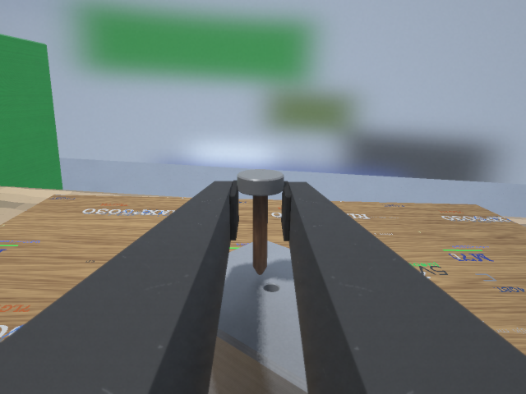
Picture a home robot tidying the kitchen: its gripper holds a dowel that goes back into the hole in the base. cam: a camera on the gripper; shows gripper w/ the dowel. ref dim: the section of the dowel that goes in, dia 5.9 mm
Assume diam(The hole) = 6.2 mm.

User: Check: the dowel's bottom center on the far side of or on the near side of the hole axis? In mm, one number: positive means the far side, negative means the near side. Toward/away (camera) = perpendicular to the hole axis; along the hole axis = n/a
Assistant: +7.4
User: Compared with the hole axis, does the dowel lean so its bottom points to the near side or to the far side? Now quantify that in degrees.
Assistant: 1° to the far side
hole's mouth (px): (271, 287)
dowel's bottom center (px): (260, 273)
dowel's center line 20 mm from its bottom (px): (260, 228)
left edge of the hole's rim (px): (263, 286)
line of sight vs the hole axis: 60°
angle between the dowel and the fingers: 93°
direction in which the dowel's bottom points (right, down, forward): [-0.01, 0.96, 0.29]
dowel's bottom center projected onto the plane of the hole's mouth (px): (259, 277)
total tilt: 3°
